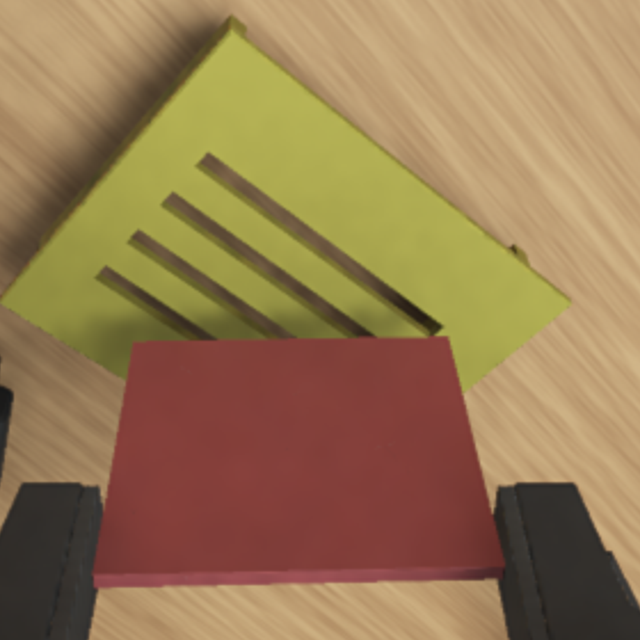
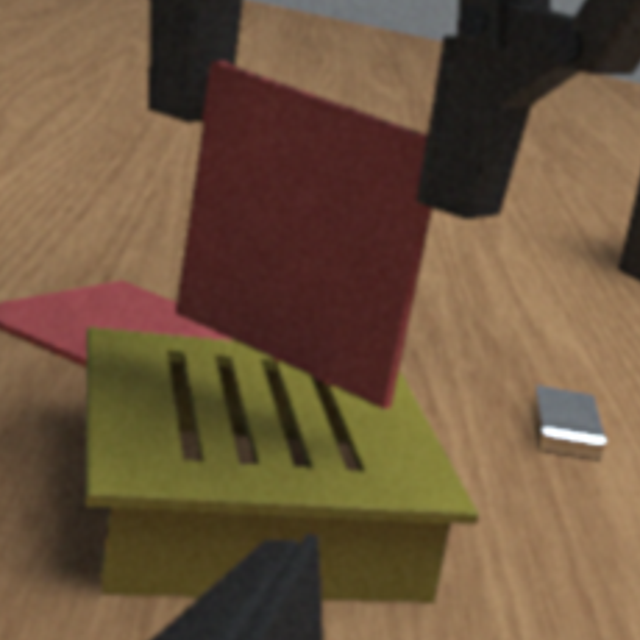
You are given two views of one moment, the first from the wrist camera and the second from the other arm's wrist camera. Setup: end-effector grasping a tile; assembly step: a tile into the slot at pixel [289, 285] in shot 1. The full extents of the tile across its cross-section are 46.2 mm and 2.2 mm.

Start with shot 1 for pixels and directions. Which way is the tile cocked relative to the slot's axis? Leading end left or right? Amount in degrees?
0.8° left
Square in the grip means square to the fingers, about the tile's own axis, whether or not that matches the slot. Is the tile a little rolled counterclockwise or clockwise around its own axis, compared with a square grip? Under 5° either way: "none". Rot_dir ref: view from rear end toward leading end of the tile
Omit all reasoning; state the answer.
none
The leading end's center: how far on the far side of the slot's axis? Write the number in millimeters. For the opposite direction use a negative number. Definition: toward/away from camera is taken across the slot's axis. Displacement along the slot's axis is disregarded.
3.7
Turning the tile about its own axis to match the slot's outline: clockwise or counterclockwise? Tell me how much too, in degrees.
40.8° clockwise
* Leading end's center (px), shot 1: [291, 343]
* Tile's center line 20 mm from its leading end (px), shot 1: [294, 434]
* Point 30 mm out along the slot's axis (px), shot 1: [291, 414]
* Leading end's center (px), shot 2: [279, 359]
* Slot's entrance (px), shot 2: [284, 408]
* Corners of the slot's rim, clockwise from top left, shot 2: [260, 358], [277, 360], [313, 468], [293, 467]
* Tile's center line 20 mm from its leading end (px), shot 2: [299, 245]
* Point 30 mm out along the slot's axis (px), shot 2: [311, 242]
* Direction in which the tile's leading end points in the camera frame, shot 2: [-0.24, 0.92, 0.32]
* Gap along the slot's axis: 9.9 mm
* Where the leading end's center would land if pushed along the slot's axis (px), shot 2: [270, 413]
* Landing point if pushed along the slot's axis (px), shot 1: [291, 305]
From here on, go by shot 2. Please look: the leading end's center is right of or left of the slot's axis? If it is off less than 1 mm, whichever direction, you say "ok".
Left
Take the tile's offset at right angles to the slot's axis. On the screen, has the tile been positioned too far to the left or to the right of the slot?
It has been positioned too far to the left.
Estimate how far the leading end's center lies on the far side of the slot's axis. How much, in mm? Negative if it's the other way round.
-2.9
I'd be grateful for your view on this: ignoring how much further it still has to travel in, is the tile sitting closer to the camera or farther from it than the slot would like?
closer
